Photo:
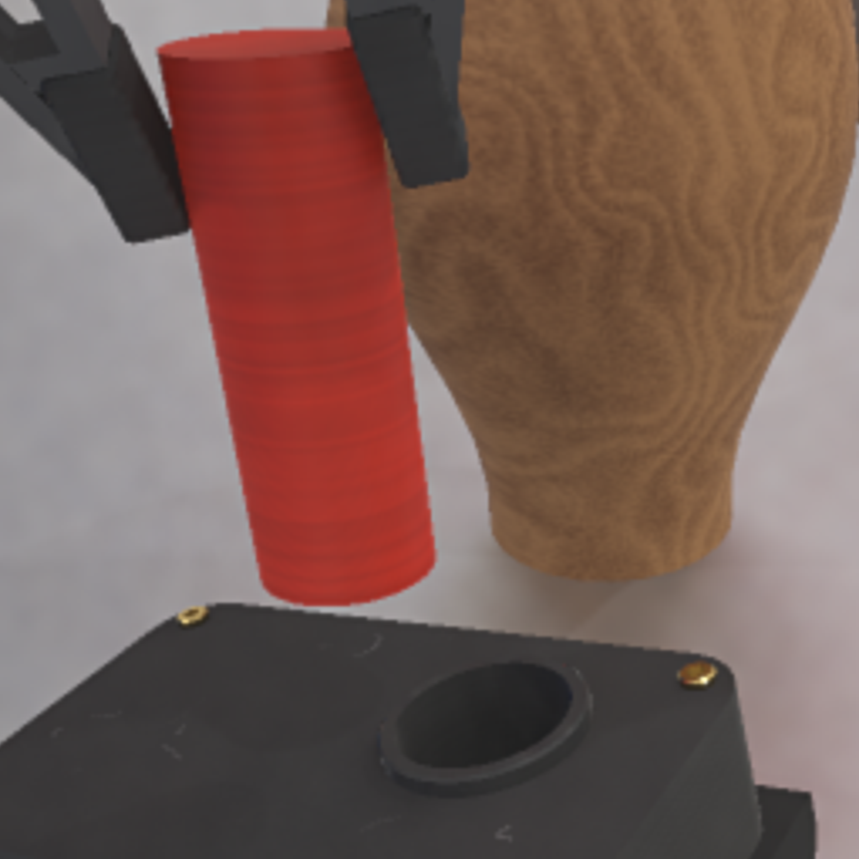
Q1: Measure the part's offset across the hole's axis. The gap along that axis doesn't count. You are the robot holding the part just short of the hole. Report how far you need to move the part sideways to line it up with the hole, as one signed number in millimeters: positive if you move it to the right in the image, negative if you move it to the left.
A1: +9.2 mm

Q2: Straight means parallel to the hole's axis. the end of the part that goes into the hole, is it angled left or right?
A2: left

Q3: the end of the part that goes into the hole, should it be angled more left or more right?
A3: right
